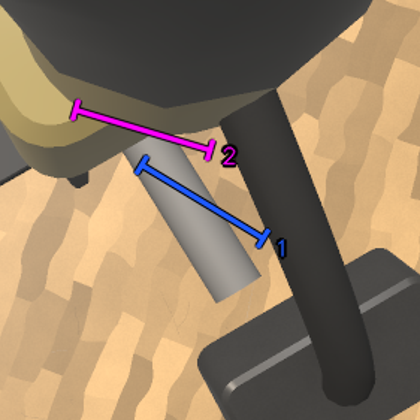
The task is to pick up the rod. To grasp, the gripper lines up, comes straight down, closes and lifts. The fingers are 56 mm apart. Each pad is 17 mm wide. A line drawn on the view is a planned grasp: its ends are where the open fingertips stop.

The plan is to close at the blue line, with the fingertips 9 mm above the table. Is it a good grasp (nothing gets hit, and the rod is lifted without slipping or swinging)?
No.
